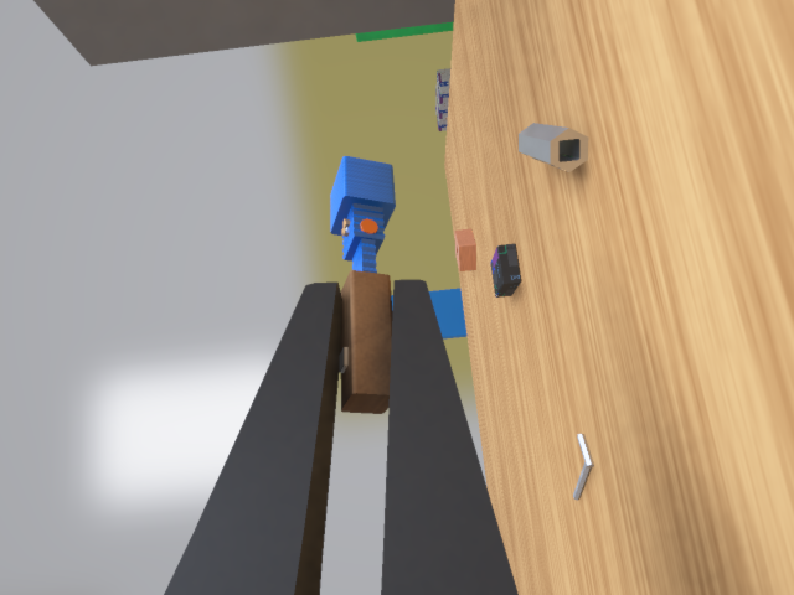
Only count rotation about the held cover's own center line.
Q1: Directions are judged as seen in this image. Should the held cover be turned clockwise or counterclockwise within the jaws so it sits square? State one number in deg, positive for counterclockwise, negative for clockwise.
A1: 23
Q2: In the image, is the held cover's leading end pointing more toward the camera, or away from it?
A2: Away
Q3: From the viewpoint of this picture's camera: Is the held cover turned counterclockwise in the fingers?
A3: No
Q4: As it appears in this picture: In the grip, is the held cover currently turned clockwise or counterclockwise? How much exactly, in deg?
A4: 23 deg clockwise
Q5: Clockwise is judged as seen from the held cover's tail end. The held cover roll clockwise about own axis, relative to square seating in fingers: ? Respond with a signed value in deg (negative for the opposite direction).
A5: 23
